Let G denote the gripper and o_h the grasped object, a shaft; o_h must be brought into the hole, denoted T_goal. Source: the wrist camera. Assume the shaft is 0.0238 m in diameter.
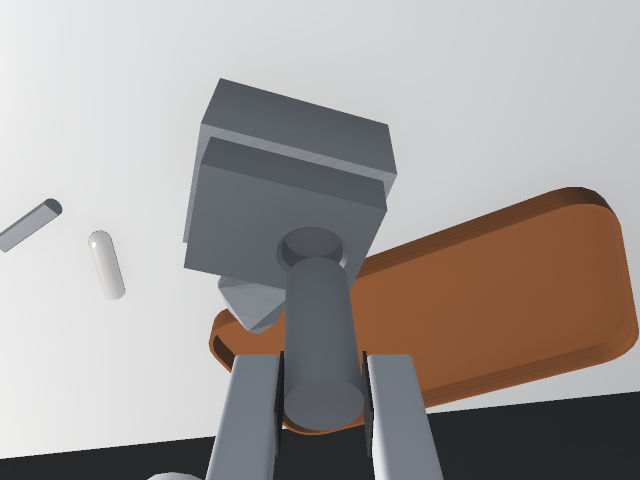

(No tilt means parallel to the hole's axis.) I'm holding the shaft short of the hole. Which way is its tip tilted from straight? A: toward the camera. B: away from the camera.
B
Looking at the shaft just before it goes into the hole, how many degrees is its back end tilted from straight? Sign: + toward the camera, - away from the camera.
+5°
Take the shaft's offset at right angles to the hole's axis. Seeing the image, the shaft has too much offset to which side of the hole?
The right
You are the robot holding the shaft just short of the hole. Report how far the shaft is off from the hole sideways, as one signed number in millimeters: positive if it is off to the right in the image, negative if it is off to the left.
+2 mm
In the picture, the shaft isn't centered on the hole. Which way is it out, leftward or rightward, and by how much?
Rightward, 2 mm
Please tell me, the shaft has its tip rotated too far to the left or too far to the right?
Too far to the left.
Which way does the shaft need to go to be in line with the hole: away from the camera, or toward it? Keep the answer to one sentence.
It needs to go toward the camera.
